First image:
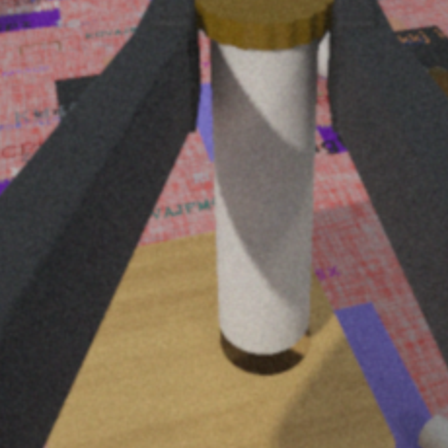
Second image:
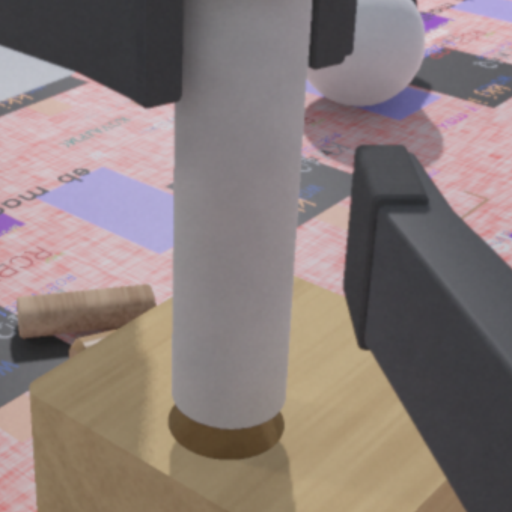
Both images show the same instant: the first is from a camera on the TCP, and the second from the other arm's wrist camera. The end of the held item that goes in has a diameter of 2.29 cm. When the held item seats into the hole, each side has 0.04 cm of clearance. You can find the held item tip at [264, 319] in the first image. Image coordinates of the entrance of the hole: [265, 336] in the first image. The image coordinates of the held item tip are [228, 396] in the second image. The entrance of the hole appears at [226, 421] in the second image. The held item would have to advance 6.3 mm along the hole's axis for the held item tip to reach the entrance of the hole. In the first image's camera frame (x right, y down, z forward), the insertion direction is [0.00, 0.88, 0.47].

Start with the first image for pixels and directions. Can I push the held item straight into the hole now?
Yes. It's lined up and straight, so push it straight in.
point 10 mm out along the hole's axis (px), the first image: [265, 309]
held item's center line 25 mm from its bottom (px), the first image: [264, 245]
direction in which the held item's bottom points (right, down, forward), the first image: [0.00, 0.88, 0.47]
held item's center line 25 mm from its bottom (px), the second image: [232, 289]
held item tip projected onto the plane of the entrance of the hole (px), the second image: [227, 421]
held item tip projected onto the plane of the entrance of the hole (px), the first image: [264, 336]
